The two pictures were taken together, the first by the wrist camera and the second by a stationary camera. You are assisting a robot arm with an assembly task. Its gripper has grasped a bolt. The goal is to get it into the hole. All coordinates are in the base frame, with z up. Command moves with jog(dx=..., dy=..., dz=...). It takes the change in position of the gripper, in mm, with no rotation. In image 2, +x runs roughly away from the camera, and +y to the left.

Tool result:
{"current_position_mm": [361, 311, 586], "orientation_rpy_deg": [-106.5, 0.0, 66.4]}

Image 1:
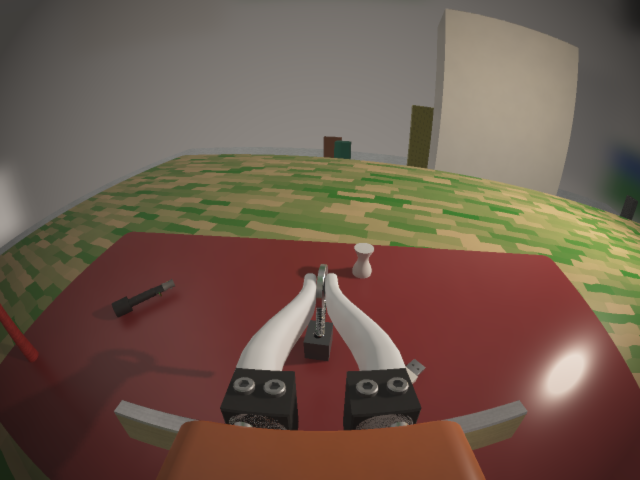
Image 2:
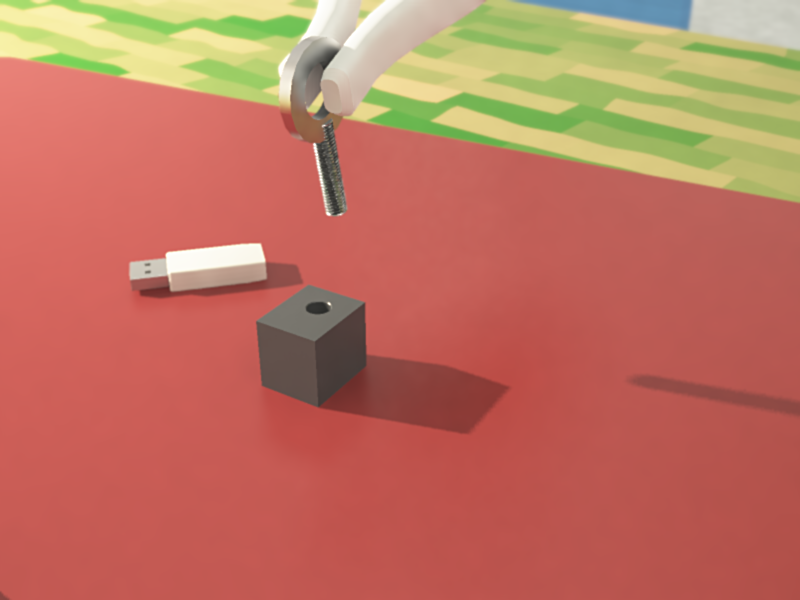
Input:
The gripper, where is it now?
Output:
[361, 311, 586]

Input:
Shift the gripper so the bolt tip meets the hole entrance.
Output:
jog(dx=-16, dy=5, dz=-21)

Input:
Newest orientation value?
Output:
[-106.5, 0.0, 66.4]
